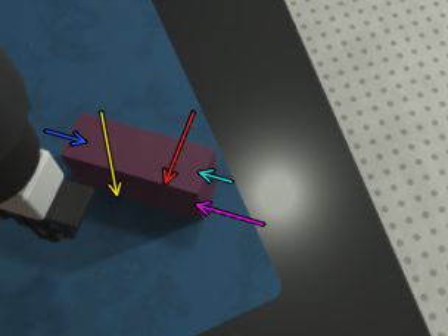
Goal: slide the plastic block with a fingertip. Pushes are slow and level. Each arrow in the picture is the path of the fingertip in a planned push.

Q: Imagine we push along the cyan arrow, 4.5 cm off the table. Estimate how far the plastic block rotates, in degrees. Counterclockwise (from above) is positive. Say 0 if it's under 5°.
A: 0
